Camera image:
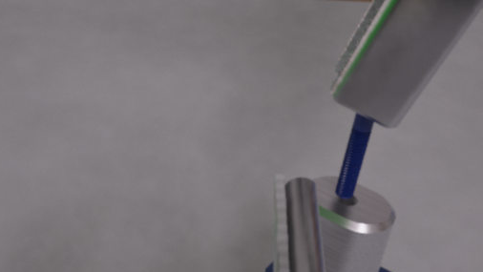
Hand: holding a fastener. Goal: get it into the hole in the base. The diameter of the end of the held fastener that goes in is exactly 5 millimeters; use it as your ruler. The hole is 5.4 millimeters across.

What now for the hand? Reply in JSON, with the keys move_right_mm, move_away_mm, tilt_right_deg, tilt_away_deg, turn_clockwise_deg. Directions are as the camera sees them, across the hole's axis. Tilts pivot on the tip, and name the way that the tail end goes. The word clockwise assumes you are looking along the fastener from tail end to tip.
{"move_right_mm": 1.4, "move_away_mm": 0.0, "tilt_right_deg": -1, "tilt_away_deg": -1, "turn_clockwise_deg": 0}
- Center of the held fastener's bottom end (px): (343, 193)
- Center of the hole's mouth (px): (347, 199)
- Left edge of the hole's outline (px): (338, 197)
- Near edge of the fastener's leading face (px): (342, 198)
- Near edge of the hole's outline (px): (346, 205)
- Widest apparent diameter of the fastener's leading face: 18 px
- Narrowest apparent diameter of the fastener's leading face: 10 px
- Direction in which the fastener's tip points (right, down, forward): [-0.13, 0.80, 0.58]
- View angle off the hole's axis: 54 deg
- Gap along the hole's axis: 1.5 mm
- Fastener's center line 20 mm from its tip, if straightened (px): (359, 129)
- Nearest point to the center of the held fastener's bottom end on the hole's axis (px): (349, 194)
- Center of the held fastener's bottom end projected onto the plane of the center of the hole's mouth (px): (342, 198)
